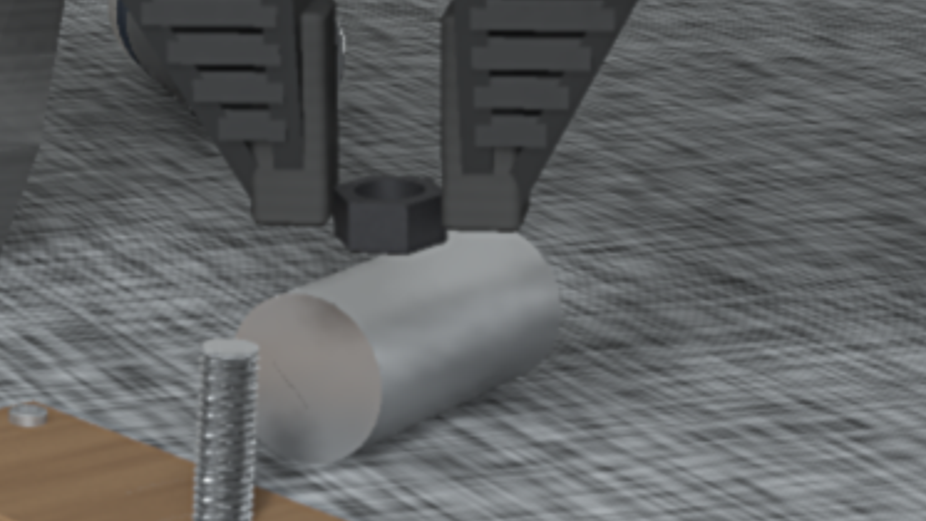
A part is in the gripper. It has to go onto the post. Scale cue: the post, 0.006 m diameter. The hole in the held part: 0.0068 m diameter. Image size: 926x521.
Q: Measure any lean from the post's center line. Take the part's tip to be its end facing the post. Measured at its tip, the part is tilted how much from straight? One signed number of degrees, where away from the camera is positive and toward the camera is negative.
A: +3°
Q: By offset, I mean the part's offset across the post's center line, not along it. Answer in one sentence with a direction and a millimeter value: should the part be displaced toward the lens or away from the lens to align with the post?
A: It should be displaced 3.4 mm away from the lens.
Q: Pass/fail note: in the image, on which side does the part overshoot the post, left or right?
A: Right
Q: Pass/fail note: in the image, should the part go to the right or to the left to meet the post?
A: To the left
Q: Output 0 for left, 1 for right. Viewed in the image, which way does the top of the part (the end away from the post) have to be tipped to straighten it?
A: 1
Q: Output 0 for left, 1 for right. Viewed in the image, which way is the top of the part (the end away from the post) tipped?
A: 0
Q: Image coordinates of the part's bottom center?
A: (390, 240)
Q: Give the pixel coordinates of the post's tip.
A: (229, 346)
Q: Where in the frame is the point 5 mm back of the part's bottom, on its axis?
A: (389, 190)
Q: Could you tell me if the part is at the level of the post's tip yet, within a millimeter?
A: no
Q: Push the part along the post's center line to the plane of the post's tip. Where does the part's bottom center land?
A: (383, 364)
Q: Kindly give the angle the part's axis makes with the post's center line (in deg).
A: 5°
